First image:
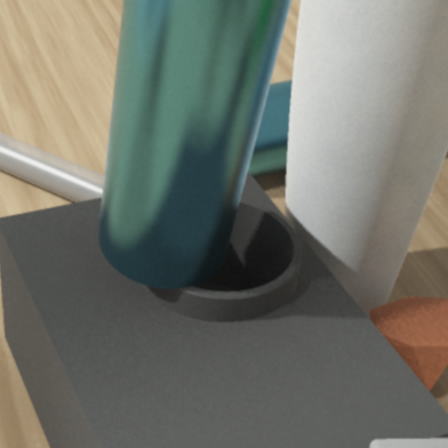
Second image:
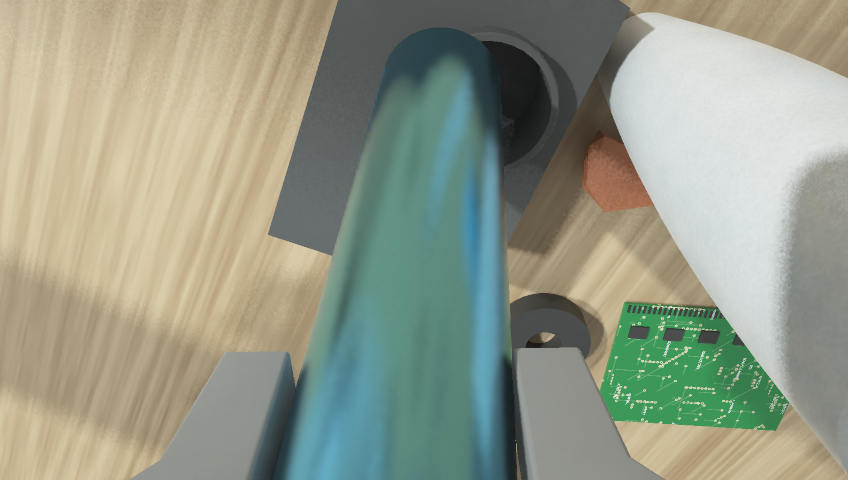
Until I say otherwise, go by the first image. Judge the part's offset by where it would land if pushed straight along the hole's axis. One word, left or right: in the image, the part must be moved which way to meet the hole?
right

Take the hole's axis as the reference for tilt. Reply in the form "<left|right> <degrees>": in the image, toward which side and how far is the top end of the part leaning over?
right 5

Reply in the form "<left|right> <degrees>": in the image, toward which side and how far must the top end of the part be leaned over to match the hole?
left 5

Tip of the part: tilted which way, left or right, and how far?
5° to the left

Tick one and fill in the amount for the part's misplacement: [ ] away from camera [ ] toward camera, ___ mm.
Toward camera, 4 mm

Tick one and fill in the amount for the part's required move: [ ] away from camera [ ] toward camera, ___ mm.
Away from camera, 4 mm

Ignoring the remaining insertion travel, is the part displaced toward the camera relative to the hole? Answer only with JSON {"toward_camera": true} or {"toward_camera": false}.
{"toward_camera": true}

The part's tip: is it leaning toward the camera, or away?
away
